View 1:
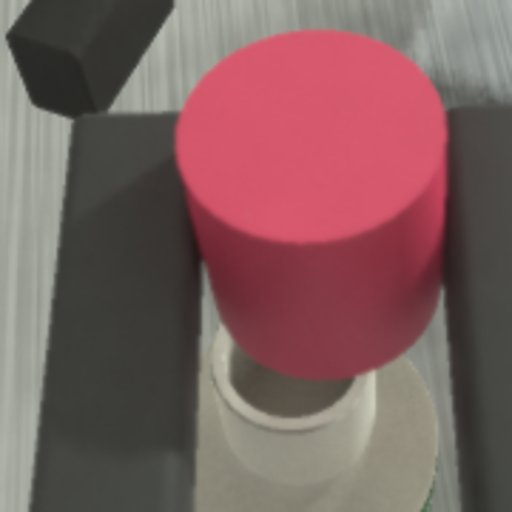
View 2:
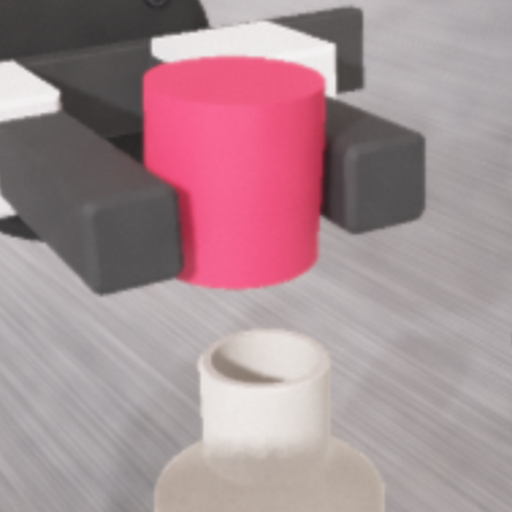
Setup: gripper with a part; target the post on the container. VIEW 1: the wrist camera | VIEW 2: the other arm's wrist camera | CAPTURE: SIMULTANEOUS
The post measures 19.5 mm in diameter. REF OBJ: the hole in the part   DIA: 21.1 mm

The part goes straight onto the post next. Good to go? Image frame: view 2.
No. Swing the part's top 3° left, pivoting on its bottom. Move the part 4.0 mm right and 1.9 mm farther from the camera. Then slide it straight on.
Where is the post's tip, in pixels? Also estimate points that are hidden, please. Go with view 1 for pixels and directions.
x=292, y=353
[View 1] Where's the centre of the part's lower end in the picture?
x=326, y=278
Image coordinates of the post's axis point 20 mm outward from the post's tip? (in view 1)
x=283, y=268
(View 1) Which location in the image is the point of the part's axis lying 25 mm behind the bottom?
x=309, y=130
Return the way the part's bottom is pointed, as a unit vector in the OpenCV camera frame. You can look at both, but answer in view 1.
[0.09, 0.59, 0.80]
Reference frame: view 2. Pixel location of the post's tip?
x=264, y=357
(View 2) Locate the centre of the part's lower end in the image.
x=232, y=253
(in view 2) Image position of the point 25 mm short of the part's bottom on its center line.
x=234, y=79
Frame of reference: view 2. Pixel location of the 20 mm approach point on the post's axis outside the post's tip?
x=260, y=232
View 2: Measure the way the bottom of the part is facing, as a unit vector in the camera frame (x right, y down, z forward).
[-0.01, 0.89, 0.45]
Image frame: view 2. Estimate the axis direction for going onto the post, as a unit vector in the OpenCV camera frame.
[0.04, 0.90, 0.43]
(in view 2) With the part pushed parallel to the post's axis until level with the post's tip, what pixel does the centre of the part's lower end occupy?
x=237, y=364
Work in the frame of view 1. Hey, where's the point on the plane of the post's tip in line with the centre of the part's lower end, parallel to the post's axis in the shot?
x=330, y=353
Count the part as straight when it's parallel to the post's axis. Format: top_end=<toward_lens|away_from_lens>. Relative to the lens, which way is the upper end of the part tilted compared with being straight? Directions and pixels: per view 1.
top_end=away_from_lens
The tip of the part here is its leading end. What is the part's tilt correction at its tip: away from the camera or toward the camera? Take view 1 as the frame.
The tip needs 2° away from the camera.
